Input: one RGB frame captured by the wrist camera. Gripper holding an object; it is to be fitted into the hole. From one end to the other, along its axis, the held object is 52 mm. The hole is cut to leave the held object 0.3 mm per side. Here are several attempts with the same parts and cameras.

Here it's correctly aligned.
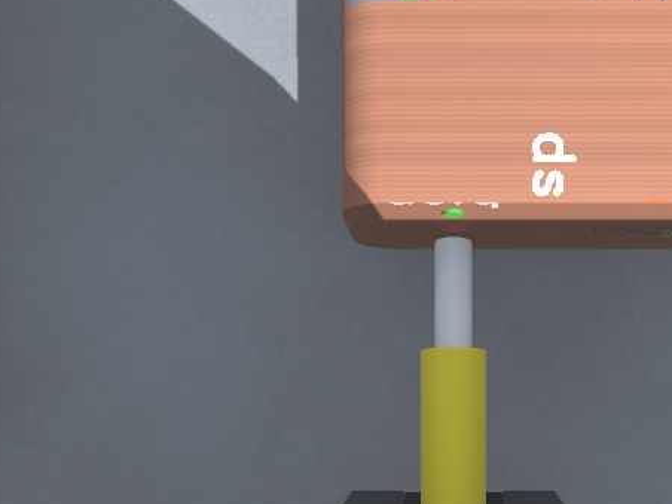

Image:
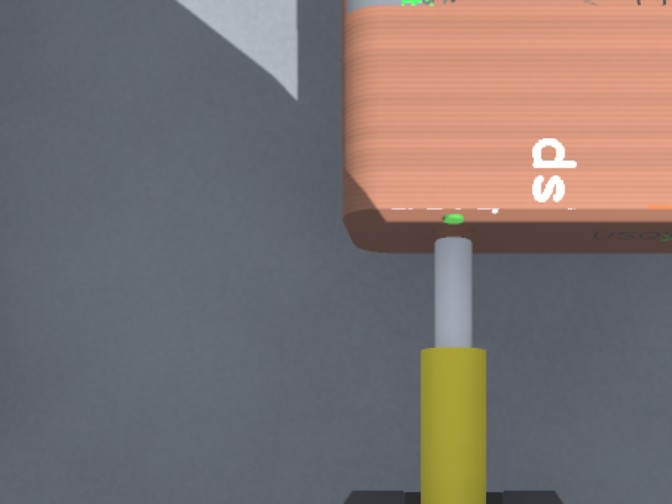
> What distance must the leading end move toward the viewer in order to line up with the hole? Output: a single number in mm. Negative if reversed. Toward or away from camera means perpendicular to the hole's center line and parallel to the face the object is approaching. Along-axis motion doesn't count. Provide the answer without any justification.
0.0
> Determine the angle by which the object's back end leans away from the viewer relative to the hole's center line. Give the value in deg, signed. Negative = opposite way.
0

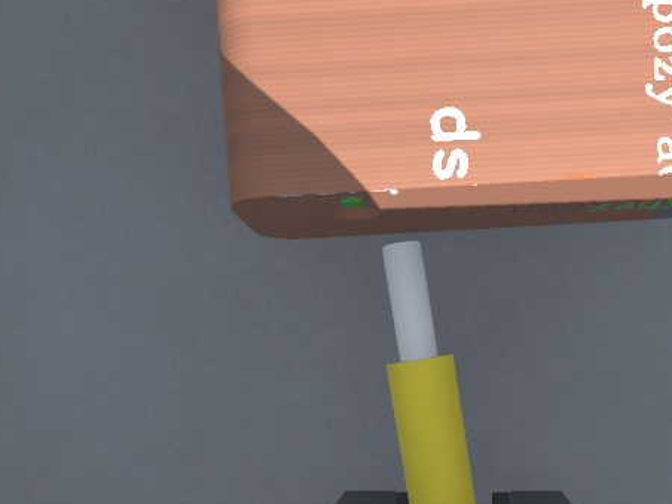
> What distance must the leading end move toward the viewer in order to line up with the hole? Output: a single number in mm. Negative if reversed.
2.7
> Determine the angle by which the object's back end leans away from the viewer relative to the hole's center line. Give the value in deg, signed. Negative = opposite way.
5

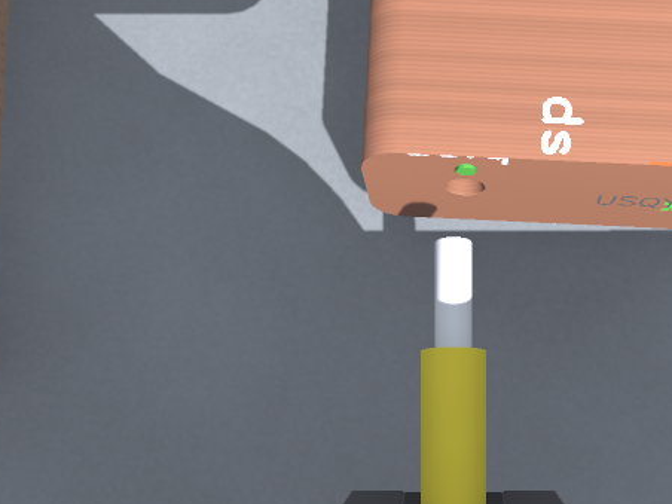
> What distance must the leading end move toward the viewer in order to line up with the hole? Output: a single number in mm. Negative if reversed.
-4.8
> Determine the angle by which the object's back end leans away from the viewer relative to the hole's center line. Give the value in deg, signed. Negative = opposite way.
4

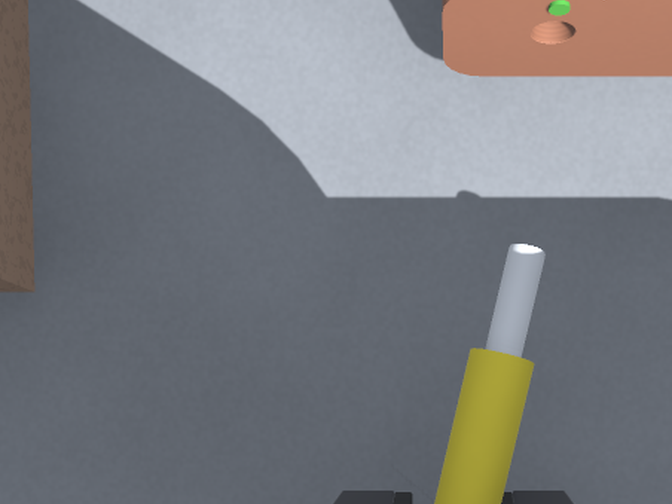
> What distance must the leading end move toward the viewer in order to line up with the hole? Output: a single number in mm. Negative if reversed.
1.8

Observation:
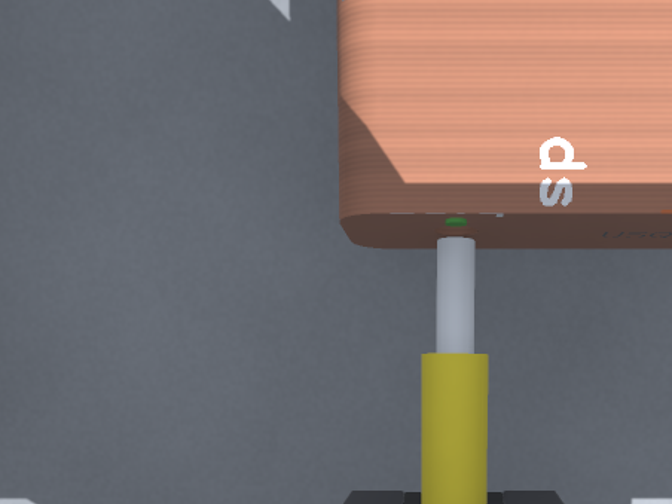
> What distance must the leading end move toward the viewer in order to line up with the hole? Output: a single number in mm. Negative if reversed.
1.2
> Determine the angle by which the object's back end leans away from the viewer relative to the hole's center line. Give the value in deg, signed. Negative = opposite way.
2

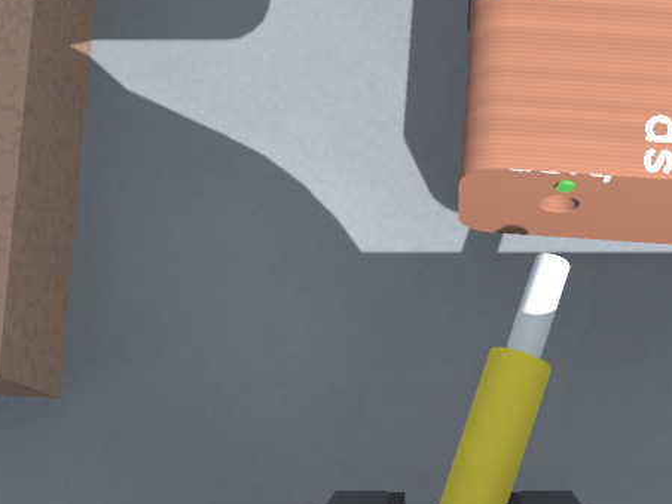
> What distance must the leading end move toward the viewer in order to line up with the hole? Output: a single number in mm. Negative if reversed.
-1.3
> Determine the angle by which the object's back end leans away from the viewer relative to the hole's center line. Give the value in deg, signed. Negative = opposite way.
-2

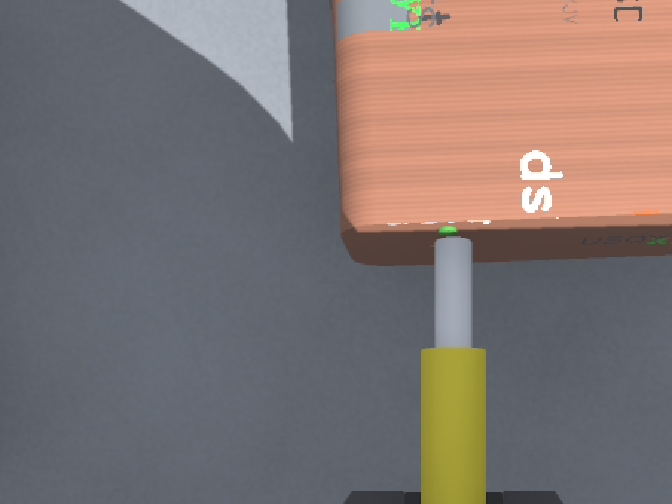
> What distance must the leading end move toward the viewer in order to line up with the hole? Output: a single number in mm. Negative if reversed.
-3.6
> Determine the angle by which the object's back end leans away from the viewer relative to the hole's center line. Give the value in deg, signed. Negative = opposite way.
0
